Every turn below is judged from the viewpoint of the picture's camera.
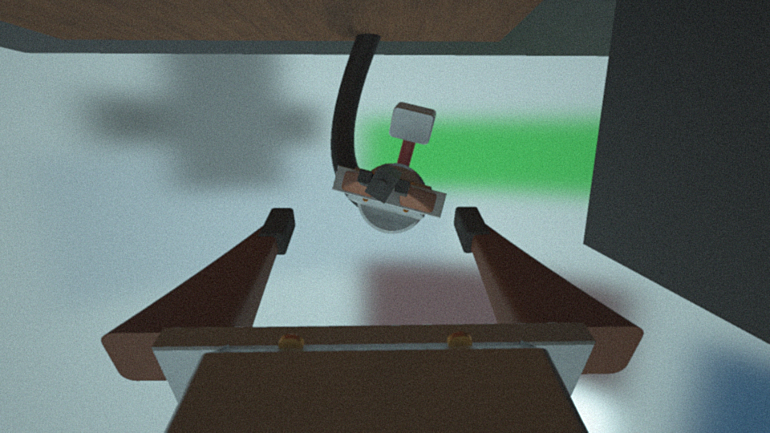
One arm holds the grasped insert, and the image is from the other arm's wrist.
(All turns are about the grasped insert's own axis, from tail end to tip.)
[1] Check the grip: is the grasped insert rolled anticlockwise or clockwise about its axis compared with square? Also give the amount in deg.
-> 17 degrees clockwise
